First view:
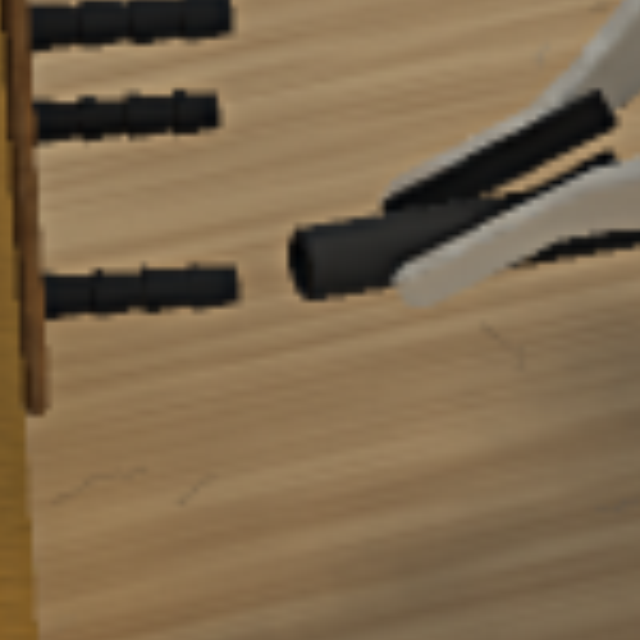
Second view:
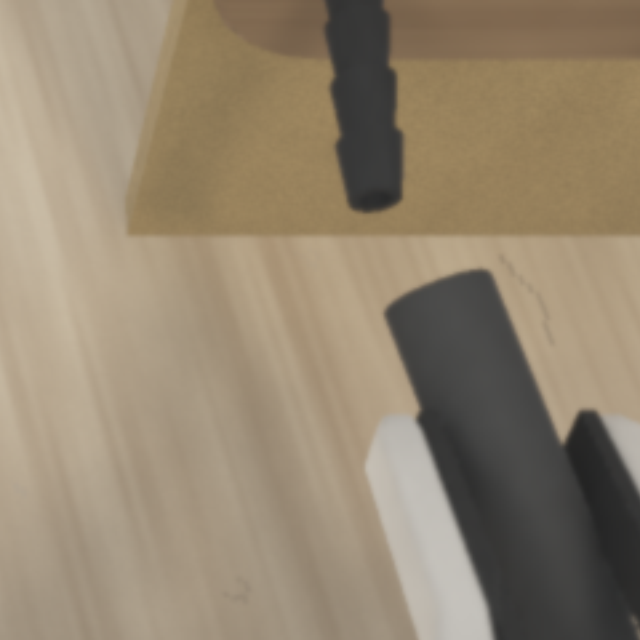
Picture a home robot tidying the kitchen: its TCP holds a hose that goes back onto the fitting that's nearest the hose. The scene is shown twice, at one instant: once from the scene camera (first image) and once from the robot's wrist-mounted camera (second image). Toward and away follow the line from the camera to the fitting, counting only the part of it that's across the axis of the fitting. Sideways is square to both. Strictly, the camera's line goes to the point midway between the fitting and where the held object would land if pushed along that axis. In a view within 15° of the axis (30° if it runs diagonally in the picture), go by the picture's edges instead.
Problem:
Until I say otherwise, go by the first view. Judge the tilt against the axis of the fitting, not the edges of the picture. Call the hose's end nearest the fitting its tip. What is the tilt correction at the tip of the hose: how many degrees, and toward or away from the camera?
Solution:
17.0° away from the camera
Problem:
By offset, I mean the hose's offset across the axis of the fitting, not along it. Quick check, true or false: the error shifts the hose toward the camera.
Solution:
False
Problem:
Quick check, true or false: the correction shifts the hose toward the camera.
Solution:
True
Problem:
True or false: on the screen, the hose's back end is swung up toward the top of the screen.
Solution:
True
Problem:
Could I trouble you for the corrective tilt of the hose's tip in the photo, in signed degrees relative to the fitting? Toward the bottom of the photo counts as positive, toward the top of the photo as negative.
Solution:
-5.4°
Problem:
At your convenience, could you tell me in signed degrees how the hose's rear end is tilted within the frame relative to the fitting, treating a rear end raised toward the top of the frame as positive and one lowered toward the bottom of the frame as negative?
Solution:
+5.4°
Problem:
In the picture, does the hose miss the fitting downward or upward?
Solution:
It misses upward in the picture.
